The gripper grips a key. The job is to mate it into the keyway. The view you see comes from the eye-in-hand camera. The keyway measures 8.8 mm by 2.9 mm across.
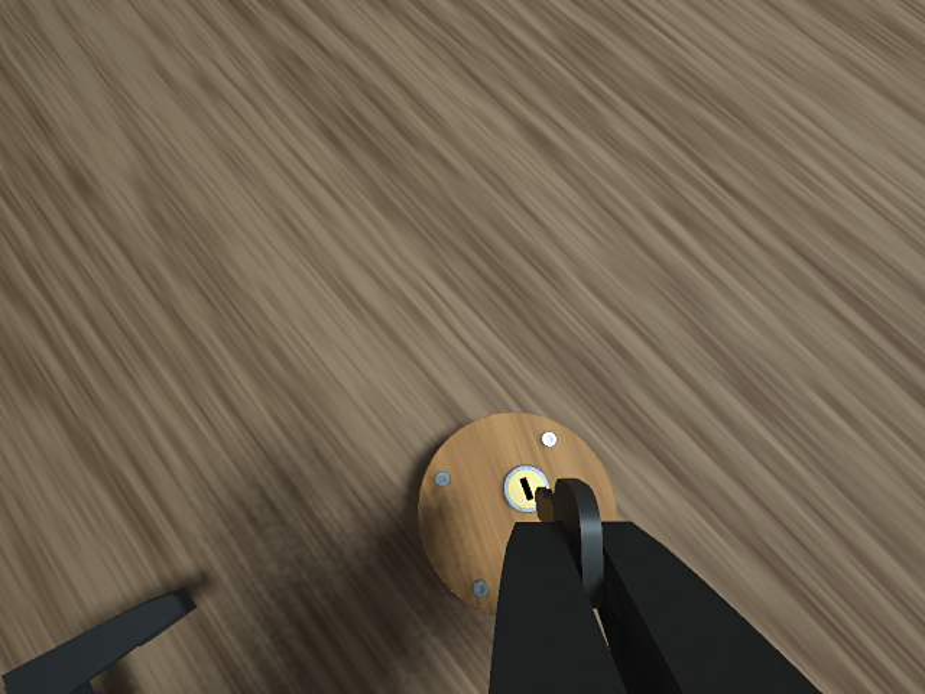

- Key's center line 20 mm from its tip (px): (557, 517)
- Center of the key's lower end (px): (539, 496)
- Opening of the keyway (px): (526, 488)
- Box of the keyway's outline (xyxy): [519, 476, 534, 501]
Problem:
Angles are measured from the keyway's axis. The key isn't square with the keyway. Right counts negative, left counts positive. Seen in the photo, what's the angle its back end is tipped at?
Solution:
-5°
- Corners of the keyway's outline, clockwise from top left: (519, 479), (525, 476), (534, 498), (527, 501)
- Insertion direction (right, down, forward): [0.08, 0.19, 0.98]
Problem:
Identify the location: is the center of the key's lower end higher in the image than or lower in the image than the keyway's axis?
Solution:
Higher
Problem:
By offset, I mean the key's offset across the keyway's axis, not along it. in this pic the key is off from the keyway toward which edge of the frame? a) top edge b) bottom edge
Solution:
a
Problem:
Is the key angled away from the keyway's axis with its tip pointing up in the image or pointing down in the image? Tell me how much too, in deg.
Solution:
6° up
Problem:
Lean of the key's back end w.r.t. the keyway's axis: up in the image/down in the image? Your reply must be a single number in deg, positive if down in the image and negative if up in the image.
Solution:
6
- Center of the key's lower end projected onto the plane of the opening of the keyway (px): (524, 478)
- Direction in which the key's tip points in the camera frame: [-0.01, 0.09, 1.00]
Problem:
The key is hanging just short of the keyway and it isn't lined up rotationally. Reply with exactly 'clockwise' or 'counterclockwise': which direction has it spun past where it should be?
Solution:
clockwise
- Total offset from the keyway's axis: 4 mm
